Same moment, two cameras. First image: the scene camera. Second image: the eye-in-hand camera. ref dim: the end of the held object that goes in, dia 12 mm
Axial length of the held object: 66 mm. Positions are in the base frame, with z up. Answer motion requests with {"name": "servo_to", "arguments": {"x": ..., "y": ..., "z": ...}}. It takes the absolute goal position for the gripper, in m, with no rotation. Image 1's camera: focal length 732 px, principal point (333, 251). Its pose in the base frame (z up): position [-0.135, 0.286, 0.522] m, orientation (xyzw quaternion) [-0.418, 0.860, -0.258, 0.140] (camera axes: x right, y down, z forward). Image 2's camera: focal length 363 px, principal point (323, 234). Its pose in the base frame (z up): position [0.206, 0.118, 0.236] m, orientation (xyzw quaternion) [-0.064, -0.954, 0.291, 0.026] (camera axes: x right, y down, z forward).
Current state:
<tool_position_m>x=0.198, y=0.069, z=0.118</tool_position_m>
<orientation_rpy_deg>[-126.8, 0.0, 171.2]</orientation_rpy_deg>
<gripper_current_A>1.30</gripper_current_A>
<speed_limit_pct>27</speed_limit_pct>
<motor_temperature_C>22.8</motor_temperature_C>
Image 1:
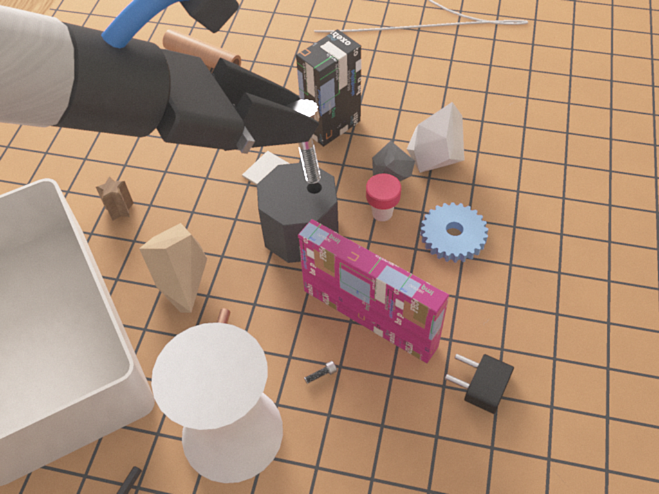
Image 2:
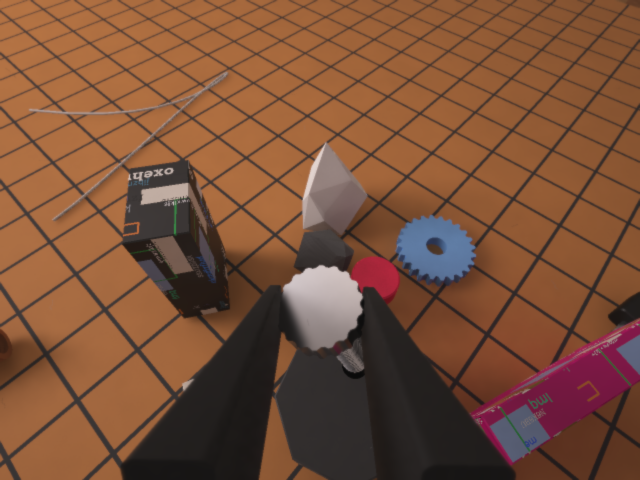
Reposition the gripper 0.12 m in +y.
{"name": "servo_to", "arguments": {"x": 0.198, "y": 0.189, "z": 0.118}}
